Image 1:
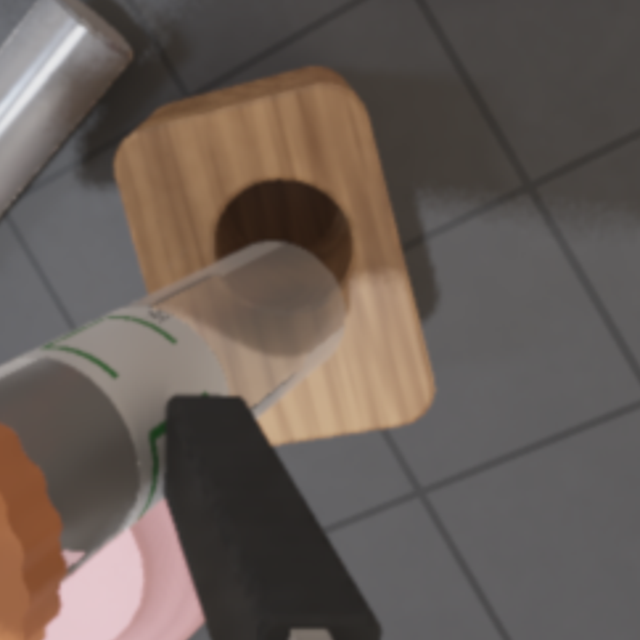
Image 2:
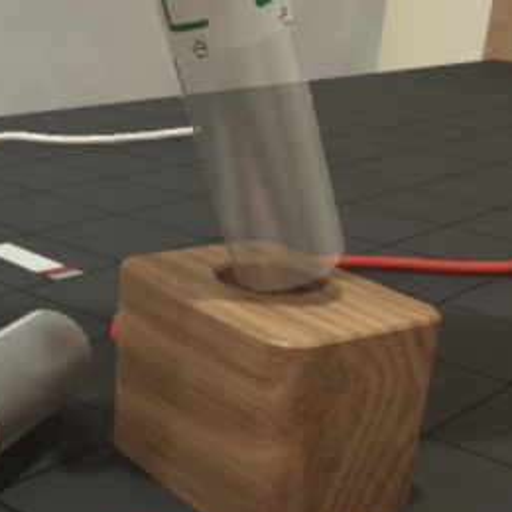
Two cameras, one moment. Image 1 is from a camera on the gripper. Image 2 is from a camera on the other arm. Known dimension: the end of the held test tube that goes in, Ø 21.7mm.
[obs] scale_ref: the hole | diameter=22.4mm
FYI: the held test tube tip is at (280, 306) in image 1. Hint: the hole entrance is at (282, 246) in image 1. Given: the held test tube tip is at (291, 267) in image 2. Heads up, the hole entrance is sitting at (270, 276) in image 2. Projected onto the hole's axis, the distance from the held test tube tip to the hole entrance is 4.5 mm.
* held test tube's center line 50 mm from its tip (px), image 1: (129, 404)
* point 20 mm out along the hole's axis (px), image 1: (282, 279)
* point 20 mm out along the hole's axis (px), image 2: (281, 177)
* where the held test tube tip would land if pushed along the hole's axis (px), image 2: (288, 289)
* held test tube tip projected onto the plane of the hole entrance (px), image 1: (280, 298)
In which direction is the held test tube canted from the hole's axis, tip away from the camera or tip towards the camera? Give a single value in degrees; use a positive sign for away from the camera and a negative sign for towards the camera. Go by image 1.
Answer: 1.8
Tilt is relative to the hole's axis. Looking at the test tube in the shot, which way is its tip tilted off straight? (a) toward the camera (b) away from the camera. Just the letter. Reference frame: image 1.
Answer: b
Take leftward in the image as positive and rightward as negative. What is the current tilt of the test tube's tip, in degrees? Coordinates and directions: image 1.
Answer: -21.1°
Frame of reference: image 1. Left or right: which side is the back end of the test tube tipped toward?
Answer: Left
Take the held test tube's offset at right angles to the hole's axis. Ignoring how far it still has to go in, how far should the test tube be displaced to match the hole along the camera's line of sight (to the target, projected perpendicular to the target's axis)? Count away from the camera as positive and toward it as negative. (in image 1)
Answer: -8.9 mm
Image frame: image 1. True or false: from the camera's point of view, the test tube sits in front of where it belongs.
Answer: False
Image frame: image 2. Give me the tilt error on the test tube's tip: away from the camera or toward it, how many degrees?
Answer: Away from the camera, 8.5°
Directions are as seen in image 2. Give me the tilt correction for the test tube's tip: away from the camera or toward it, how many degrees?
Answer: Toward the camera, 8.5°
